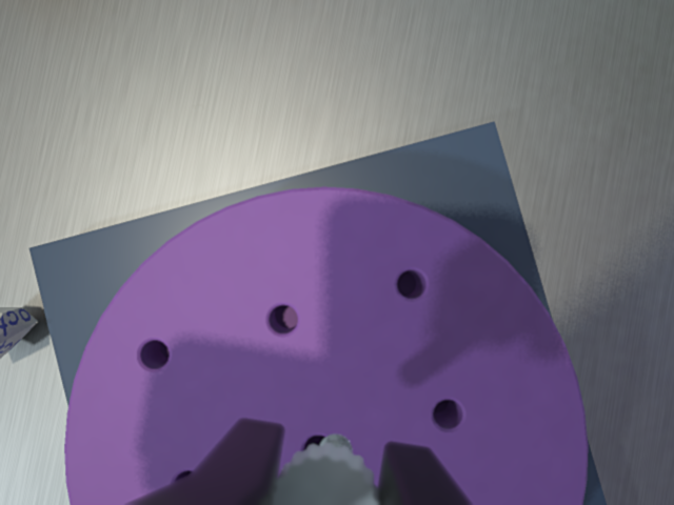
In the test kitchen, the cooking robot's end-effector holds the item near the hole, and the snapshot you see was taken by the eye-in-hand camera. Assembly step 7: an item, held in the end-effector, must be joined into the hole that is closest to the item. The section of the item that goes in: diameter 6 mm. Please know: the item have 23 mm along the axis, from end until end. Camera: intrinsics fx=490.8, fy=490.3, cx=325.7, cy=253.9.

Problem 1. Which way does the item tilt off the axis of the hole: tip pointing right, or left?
right

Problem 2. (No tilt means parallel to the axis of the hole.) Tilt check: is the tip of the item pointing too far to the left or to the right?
right

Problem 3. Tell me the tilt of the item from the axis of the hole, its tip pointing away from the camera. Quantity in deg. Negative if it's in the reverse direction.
0.5

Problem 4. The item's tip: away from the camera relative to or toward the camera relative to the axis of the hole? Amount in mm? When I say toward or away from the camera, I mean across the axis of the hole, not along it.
toward, 5.7 mm

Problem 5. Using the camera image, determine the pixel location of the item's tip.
(336, 450)

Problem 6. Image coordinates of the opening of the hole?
(318, 450)

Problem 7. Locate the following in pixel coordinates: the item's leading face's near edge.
(336, 433)

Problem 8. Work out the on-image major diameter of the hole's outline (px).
30 px

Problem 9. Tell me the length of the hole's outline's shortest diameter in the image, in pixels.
30 px

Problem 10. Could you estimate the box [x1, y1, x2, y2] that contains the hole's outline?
[303, 435, 333, 465]

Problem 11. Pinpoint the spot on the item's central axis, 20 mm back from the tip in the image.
(325, 500)

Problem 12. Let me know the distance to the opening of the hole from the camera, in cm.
11.0 cm

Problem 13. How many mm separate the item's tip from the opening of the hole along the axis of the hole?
15.9 mm

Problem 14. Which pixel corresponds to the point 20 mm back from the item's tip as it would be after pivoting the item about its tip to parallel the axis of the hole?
(338, 502)

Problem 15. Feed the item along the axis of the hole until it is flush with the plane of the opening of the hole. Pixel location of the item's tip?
(334, 423)
